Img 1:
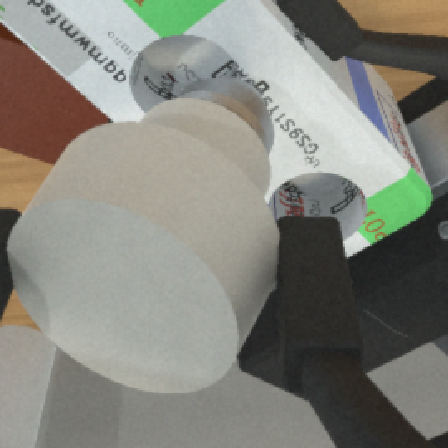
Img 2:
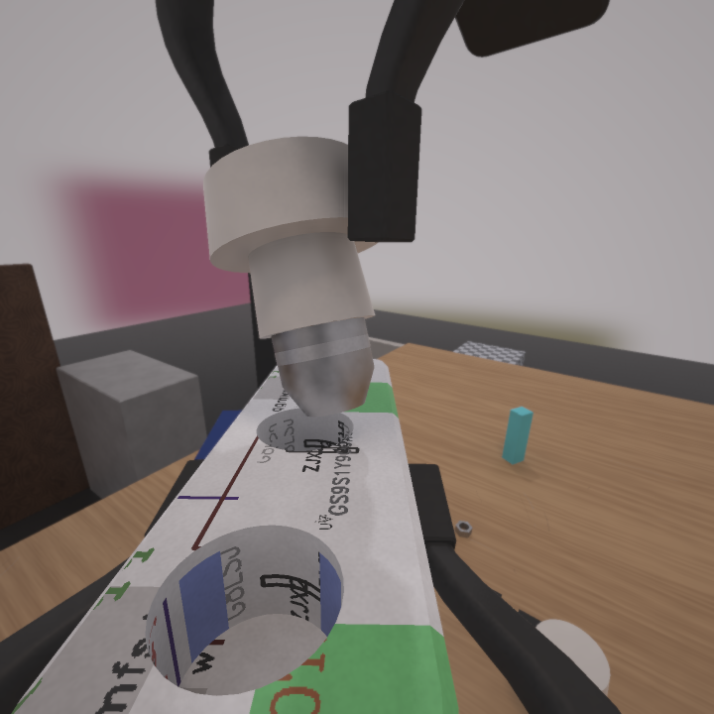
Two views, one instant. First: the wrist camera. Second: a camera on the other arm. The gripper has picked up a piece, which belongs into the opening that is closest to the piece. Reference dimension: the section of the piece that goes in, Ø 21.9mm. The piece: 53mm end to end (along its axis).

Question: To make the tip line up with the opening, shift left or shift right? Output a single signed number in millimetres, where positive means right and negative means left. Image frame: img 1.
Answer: -11.0
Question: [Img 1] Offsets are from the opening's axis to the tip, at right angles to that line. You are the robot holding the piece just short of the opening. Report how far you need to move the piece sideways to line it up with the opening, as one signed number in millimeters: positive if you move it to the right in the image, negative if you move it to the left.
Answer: -11.0 mm
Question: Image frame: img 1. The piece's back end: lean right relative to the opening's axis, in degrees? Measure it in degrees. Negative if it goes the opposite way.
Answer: -18
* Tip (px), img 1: (233, 106)
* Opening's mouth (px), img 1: (185, 83)
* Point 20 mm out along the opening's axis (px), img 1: (177, 138)
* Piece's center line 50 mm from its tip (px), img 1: (125, 287)
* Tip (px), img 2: (335, 408)
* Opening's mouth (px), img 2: (305, 426)
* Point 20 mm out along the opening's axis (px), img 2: (303, 352)
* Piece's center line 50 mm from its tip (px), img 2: (290, 194)
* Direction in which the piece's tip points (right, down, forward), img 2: [0.20, 0.98, 0.07]
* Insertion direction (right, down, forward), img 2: [-0.02, 0.96, 0.29]
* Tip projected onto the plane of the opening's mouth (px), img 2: (335, 440)
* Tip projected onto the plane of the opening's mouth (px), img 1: (234, 84)
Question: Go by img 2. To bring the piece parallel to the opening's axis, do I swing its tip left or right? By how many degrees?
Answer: Left, 11°
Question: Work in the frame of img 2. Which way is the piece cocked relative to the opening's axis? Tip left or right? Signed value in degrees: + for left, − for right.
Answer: -11
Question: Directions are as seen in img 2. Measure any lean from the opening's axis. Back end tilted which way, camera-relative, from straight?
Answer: Away from the camera.
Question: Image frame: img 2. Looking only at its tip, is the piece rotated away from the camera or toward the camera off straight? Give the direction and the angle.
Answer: Toward the camera, 14°
